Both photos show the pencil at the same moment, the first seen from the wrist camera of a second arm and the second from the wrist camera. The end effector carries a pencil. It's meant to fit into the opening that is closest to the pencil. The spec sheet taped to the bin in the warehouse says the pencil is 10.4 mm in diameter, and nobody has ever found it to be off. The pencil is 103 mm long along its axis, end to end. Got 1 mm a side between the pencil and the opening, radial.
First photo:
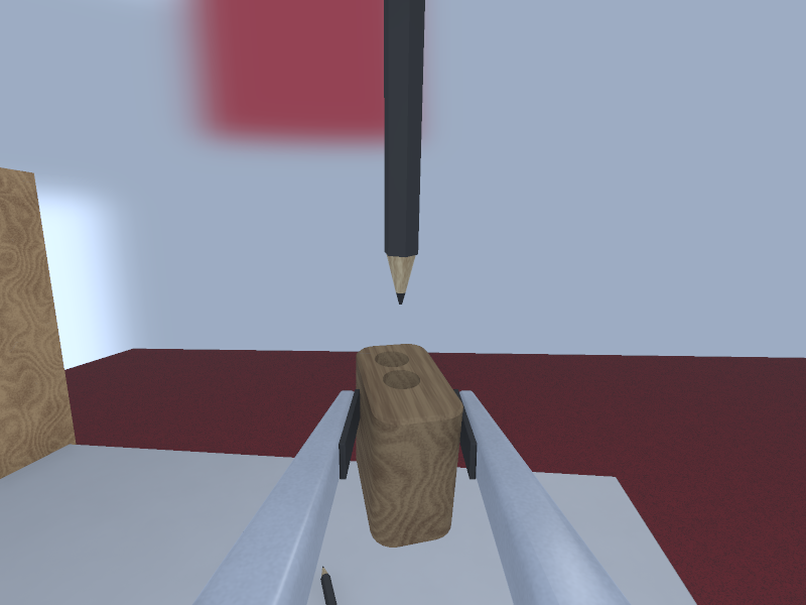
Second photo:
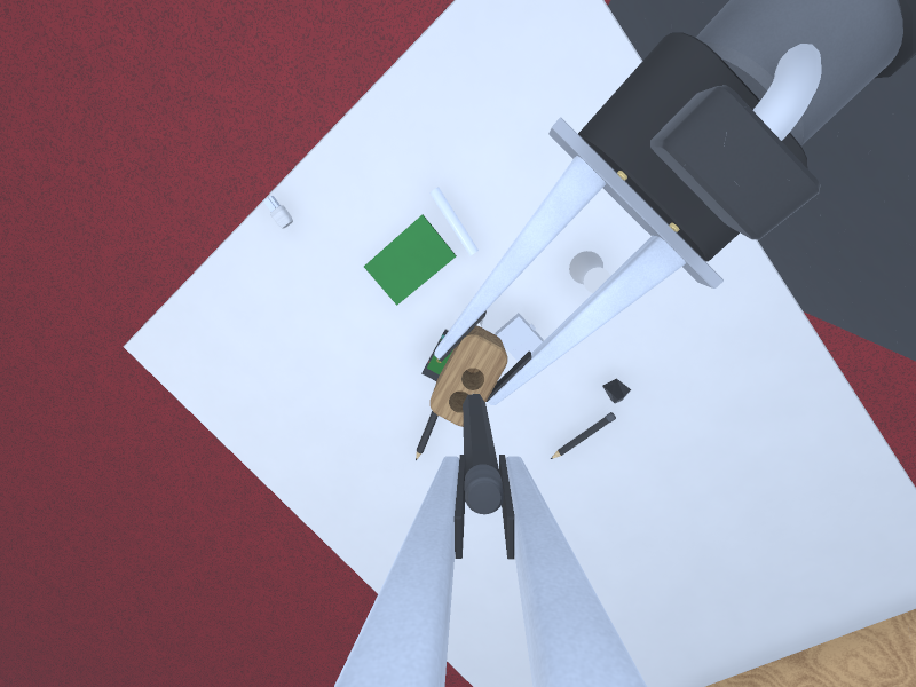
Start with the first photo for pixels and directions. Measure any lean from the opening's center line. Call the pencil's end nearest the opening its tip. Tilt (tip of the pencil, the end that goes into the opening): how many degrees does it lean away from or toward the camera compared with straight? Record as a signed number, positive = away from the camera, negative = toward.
2°
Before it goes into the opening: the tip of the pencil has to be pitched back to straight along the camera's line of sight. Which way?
Toward the lens
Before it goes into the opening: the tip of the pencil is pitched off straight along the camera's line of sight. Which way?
Away from the lens
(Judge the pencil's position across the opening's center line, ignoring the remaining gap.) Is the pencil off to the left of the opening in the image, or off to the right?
It's off to the left.
